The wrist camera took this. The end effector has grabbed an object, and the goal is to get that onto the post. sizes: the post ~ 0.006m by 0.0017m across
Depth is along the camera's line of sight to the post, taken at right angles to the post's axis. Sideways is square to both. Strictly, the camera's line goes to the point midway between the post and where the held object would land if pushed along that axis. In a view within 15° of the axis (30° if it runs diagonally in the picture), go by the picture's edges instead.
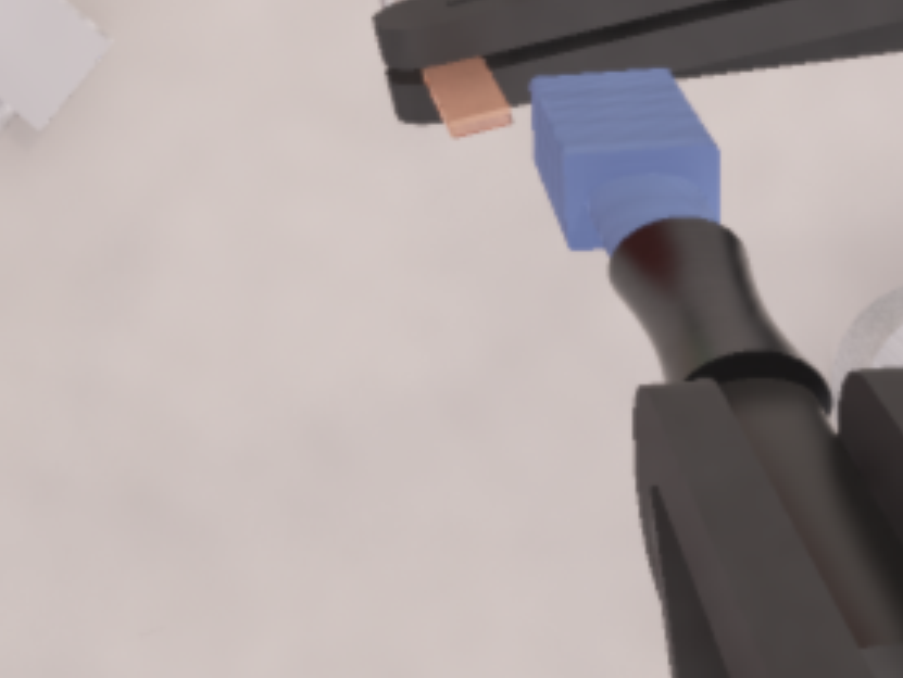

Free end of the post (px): x=481, y=124
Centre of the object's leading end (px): x=601, y=116
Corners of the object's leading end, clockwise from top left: x=529, y=76, x=669, y=66, x=671, y=155, x=533, y=165
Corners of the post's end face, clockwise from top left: x=449, y=124, x=509, y=109, x=512, y=124, x=453, y=139
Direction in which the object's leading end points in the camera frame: [-0.01, -0.24, 0.97]
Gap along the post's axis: 1.2 mm
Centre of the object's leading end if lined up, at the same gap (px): x=483, y=128
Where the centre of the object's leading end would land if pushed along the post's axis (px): x=598, y=112

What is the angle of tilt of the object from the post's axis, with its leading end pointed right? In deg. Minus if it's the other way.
+3

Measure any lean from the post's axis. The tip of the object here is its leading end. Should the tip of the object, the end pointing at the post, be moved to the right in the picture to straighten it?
No

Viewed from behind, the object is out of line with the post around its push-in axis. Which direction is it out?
Clockwise

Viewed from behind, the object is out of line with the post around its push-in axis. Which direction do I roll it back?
Counterclockwise

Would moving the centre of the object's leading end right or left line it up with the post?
Left

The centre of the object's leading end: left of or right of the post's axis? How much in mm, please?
10.0 mm right

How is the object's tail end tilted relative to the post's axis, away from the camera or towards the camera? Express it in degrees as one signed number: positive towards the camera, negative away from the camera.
-2
